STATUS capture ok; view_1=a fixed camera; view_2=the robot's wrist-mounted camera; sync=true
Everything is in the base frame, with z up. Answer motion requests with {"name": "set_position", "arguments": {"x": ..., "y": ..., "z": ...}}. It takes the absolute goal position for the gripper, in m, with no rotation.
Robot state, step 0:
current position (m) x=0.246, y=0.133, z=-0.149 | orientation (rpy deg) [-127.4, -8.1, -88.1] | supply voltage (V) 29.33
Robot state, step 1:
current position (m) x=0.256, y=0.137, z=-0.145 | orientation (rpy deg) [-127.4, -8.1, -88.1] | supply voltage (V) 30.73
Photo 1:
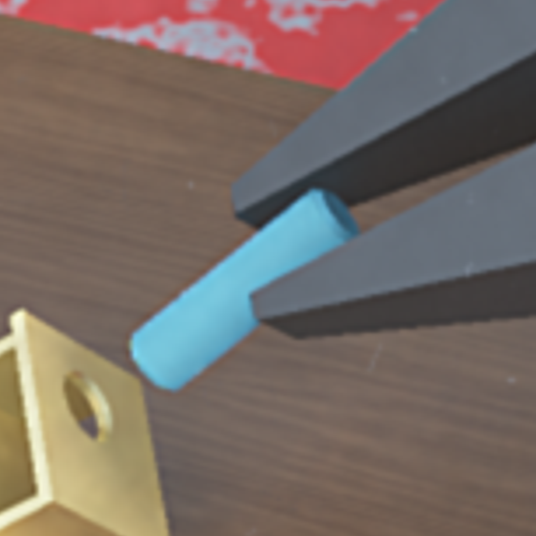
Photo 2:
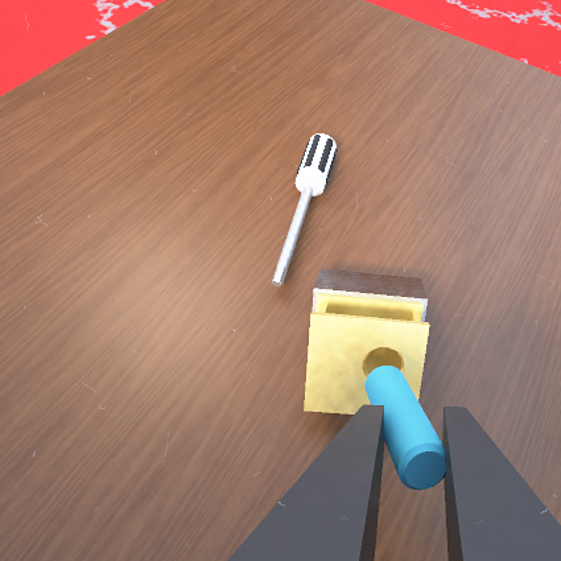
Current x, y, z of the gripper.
x=0.256, y=0.137, z=-0.145
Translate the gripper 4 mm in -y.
{"name": "set_position", "arguments": {"x": 0.256, "y": 0.133, "z": -0.145}}
